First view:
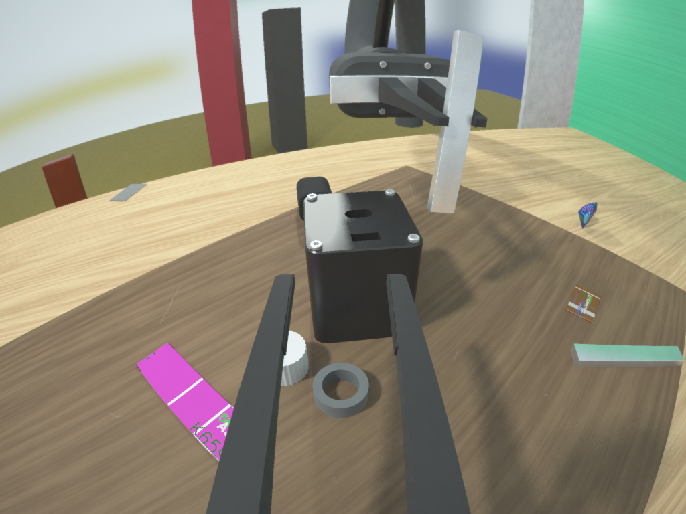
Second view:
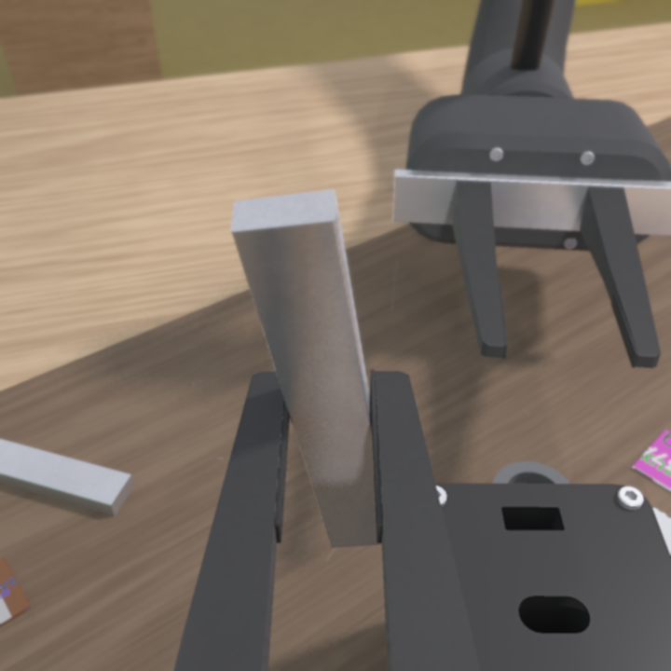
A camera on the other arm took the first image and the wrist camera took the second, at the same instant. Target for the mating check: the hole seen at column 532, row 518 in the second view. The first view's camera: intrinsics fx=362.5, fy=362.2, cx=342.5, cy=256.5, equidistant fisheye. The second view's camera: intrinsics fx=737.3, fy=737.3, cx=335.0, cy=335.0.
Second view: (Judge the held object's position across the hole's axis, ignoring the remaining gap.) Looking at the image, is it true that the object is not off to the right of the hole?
Yes
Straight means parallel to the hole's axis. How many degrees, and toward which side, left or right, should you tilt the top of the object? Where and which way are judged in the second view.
5 degrees, right
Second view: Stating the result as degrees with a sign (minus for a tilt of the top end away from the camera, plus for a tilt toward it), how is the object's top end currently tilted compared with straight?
+9°
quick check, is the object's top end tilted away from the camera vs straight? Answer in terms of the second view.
no
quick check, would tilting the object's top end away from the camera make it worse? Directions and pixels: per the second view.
no
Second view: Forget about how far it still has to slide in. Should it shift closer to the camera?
No
